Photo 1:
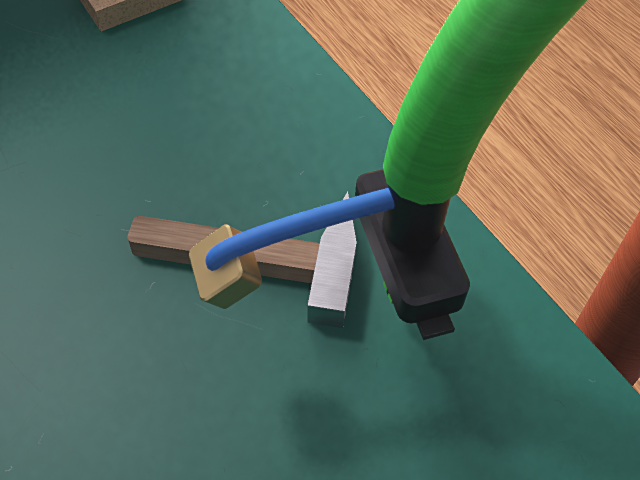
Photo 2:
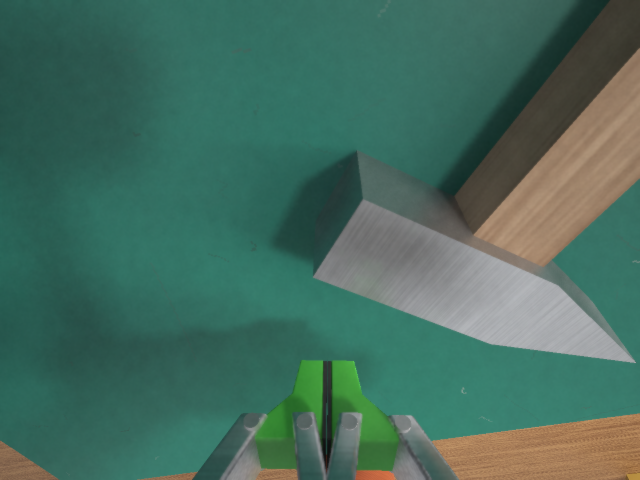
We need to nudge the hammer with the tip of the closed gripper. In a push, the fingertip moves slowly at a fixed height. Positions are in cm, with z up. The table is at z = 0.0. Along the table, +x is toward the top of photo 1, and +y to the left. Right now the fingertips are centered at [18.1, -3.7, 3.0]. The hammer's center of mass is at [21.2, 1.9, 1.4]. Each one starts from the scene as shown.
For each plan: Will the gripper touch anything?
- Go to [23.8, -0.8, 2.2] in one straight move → Yes
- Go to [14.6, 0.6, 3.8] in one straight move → No
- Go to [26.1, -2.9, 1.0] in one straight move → No
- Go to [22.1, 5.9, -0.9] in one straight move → Yes
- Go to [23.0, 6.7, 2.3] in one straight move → Yes
